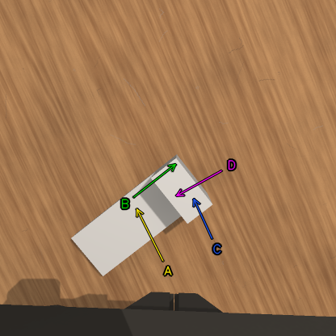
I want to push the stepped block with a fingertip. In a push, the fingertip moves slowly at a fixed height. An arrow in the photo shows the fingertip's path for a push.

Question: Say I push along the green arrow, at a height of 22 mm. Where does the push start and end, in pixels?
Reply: From (133, 197) to (175, 164)

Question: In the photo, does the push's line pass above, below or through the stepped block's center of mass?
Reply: Above it

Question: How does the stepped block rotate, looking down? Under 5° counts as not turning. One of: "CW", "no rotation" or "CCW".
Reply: CW
